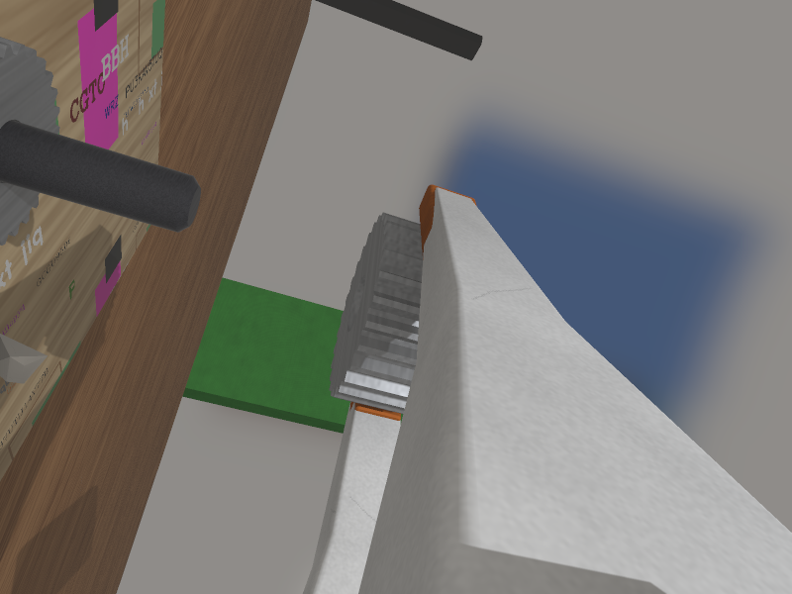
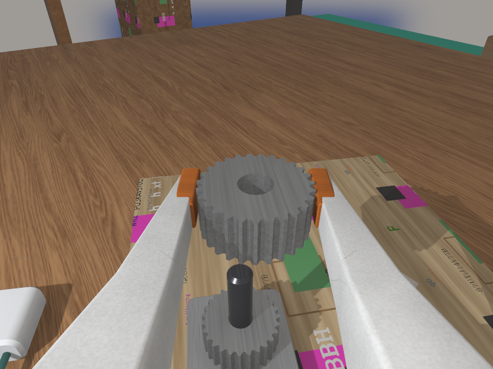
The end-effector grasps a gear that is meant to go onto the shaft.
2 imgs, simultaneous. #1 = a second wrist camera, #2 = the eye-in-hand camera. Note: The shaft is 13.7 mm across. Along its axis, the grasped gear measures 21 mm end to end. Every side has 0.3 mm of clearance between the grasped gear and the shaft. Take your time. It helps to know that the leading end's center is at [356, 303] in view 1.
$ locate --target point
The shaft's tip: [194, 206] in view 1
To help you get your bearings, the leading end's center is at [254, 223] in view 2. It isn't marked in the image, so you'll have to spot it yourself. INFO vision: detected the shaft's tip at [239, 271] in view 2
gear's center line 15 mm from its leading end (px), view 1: [414, 319]
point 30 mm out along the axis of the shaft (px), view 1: [318, 243]
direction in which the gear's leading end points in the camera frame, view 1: [-0.94, -0.27, -0.20]
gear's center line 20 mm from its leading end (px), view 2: [255, 184]
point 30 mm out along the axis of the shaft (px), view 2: [239, 228]
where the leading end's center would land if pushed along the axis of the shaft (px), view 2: [253, 288]
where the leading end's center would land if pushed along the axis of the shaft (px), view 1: [177, 253]
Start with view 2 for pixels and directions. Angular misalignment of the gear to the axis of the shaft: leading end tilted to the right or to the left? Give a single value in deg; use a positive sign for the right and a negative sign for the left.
0
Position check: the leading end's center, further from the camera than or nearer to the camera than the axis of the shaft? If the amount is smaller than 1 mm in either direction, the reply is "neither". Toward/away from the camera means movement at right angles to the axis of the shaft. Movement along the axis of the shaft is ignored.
nearer
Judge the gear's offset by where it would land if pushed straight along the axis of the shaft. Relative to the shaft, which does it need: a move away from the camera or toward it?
away
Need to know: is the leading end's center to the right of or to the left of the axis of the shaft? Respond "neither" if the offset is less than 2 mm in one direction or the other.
right
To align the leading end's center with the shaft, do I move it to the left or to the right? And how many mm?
left, 6.9 mm
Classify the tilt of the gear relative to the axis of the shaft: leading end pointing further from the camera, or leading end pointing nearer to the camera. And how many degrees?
0 degrees
